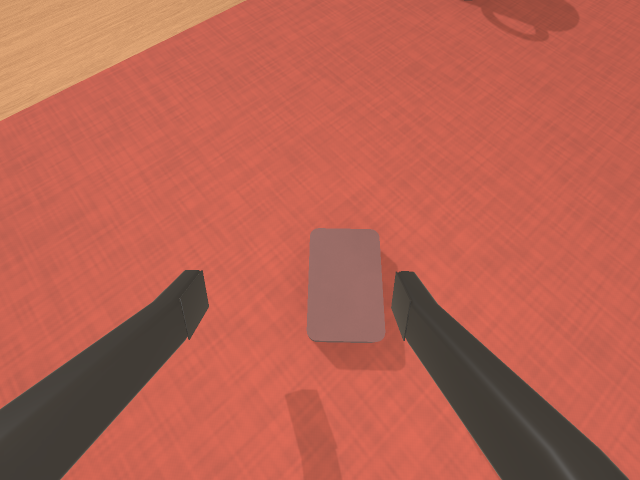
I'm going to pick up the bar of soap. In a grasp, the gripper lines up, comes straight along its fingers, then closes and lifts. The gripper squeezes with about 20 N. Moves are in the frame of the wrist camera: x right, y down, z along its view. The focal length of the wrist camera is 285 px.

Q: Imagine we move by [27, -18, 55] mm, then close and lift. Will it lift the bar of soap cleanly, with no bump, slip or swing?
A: Yes.
